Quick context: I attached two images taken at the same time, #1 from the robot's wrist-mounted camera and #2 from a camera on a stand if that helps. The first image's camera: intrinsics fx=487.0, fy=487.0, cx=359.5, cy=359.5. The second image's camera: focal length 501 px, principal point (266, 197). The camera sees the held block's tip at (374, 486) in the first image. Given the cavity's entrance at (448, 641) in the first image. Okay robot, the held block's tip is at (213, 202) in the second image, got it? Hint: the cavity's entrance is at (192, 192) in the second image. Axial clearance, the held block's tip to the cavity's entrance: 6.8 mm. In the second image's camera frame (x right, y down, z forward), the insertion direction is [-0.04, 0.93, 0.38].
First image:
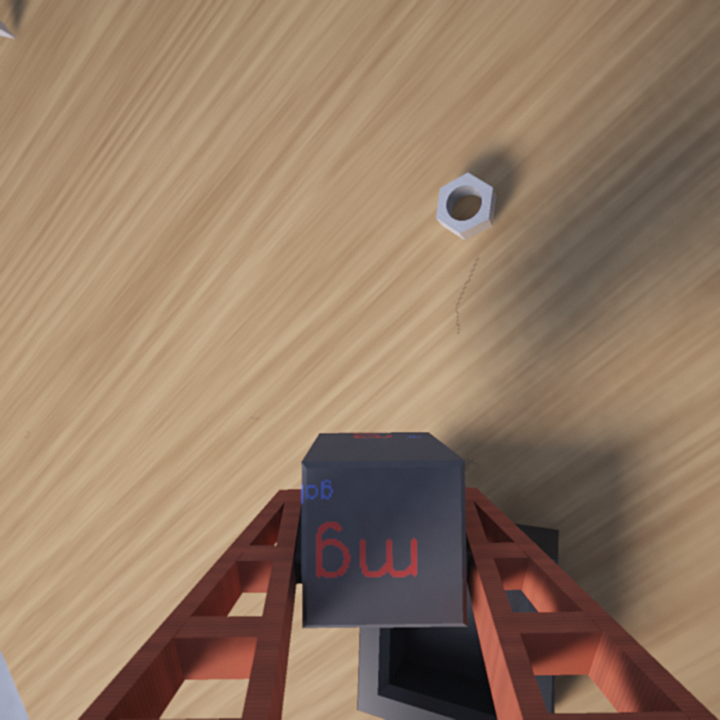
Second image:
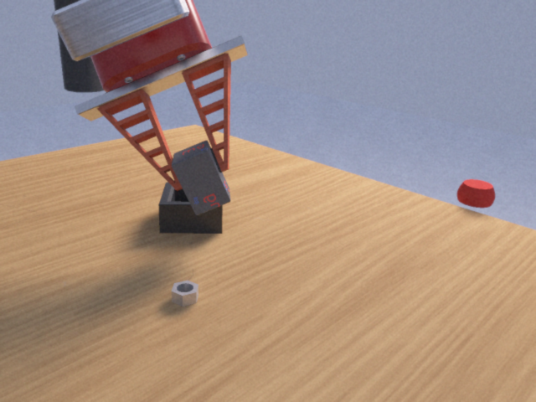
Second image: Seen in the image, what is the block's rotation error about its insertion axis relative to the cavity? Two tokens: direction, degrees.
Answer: anticlockwise 2
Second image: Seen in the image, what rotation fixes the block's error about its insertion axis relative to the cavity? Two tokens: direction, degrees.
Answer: clockwise 2
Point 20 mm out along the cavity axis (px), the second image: (192, 165)
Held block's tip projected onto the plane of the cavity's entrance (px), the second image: (213, 211)
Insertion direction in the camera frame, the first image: [0.39, 0.03, 0.92]
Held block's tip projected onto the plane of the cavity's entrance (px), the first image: (385, 480)
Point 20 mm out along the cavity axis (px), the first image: (422, 699)
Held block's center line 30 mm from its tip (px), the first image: (382, 532)
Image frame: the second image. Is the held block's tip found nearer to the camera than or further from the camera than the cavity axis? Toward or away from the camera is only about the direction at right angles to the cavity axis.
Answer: Nearer
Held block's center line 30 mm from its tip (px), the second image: (193, 160)
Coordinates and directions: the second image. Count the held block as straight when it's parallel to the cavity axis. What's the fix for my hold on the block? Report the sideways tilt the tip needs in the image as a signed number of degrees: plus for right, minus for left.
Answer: -24°
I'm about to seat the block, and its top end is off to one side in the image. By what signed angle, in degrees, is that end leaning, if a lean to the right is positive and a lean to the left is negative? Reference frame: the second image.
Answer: -24°
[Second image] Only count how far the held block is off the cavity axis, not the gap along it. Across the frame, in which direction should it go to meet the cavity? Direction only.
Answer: left
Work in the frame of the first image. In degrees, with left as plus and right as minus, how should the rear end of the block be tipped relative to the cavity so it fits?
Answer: +24°
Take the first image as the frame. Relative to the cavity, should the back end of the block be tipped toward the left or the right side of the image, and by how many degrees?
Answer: Toward the left side, 24 degrees
